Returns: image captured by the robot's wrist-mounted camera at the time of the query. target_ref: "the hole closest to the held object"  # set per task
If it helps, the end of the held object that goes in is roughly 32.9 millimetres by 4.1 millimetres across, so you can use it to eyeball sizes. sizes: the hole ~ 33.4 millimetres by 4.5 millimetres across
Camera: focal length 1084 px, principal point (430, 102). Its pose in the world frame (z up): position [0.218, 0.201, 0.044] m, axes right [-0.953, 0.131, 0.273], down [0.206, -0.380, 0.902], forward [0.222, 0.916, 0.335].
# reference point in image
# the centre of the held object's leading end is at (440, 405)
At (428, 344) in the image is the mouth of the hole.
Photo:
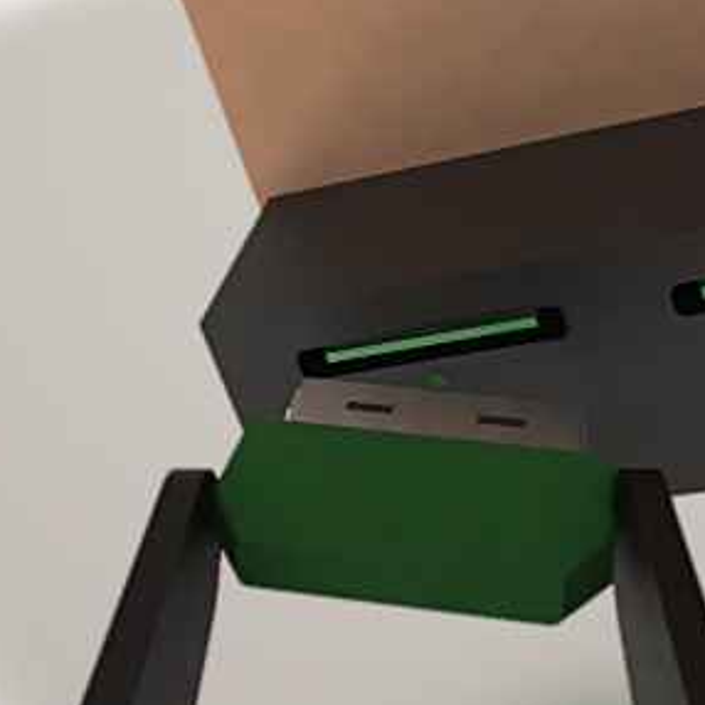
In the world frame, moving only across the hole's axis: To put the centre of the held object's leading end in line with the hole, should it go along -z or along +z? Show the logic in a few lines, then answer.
Move right ≈ -2.7 mm, along [-0.91, 0.02, 0.42]
Move farther from the camera ≈ -2.4 mm, along [0.42, -0.01, 0.91]
z: -2.7 × 0.42 + -2.4 × 0.91 = -3.3 mm
=> -z
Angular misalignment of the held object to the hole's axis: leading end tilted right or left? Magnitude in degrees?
3 degrees right
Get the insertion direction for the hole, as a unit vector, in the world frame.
[0.02, 1.00, 0.00]
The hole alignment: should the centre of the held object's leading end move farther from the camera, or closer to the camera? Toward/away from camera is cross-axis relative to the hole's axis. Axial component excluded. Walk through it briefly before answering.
Leading end at (440, 405), hole at (428, 344)
Gap along the axis ≈ 7.7 mm
Pushed straight in, it lands at (447, 364)
Its miss has a component of 16.7 px farther from the camera
Scale that way ≈ 6.91 px/mm
Offset = 16.7 / 6.91 = 2.4 mm
=> closer
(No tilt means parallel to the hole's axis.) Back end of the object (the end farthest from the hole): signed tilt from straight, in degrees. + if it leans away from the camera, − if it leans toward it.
-4°
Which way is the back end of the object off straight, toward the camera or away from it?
Toward the camera, by 4°.
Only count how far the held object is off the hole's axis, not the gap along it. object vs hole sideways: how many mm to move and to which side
2.7 mm, left
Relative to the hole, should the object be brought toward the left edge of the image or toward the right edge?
It should be brought toward the left edge.
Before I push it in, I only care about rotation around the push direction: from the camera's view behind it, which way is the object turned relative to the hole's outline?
Clockwise
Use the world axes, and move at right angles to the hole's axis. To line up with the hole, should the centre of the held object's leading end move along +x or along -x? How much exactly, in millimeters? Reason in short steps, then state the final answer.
Move right ≈ -2.7 mm, along [-0.91, 0.02, 0.42]
Move farther from the camera ≈ -2.4 mm, along [0.42, -0.01, 0.91]
x: -2.7 × -0.91 + -2.4 × 0.42 = 1.4 mm
=> 1.4 mm +x
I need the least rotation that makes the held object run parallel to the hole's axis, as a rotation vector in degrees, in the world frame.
[-5, 0, -1]
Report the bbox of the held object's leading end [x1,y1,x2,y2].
[300, 375, 587, 435]
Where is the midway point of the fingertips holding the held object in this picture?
(416, 500)
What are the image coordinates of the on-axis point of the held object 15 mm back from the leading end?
(419, 489)
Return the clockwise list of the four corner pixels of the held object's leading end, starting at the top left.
(300, 375), (587, 404), (585, 435), (301, 406)
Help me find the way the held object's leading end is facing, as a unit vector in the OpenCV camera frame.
[0.15, -0.31, 0.94]
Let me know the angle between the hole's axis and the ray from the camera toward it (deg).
35
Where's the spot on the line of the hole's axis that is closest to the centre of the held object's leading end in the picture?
(420, 383)
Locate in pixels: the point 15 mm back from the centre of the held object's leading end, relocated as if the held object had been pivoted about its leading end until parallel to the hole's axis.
(425, 498)
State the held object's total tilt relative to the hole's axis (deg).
5
